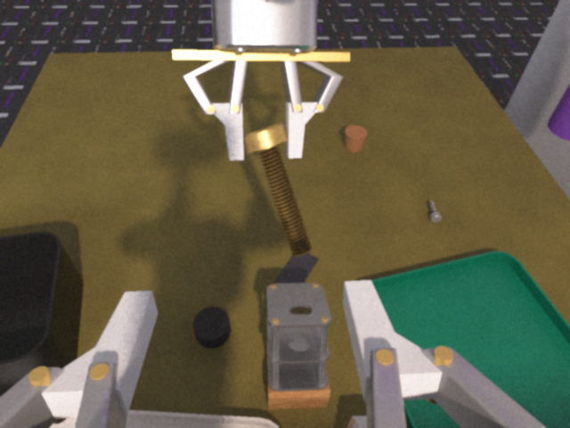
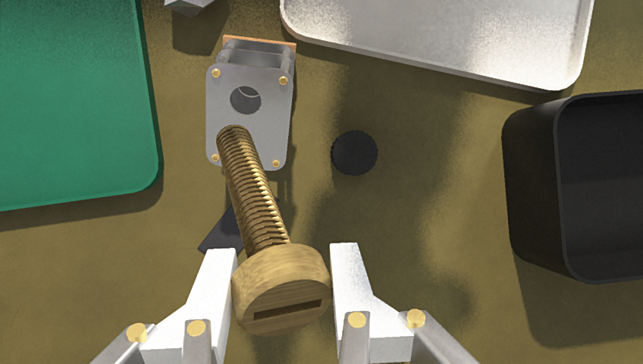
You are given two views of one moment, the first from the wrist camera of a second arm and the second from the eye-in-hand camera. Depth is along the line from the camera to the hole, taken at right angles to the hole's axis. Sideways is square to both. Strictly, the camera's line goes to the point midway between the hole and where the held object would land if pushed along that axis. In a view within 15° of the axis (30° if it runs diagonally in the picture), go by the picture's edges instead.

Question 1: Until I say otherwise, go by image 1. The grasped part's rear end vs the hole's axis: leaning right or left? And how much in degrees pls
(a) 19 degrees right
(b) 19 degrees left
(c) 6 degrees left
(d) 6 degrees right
b
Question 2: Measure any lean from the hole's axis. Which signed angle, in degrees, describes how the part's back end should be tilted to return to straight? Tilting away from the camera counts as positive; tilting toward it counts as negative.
-6°
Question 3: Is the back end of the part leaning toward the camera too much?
No
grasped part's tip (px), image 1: (302, 252)
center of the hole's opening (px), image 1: (300, 310)
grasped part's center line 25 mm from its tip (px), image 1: (291, 220)
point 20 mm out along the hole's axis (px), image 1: (301, 286)
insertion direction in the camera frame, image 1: [-0.01, 0.95, 0.33]
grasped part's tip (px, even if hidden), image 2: (233, 138)
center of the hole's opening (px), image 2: (245, 101)
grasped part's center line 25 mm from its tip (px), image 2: (244, 172)
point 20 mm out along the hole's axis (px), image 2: (241, 115)
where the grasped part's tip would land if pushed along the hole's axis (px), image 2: (245, 101)
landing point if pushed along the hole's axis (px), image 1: (301, 309)
